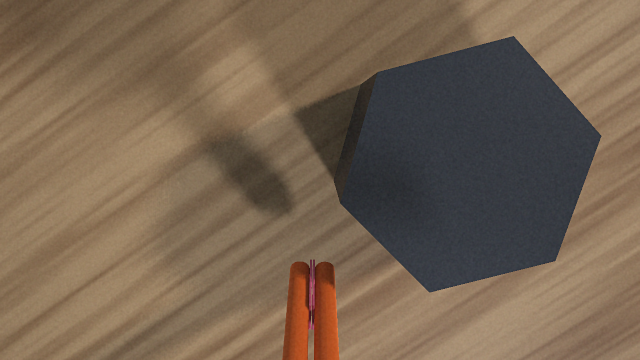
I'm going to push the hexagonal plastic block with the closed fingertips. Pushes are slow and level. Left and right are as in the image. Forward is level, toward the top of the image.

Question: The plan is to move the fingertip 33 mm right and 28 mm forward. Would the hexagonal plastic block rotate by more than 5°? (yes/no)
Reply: no

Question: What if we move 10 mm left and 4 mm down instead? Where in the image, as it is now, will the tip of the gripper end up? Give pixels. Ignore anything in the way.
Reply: (283, 266)

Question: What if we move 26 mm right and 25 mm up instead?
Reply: (403, 301)
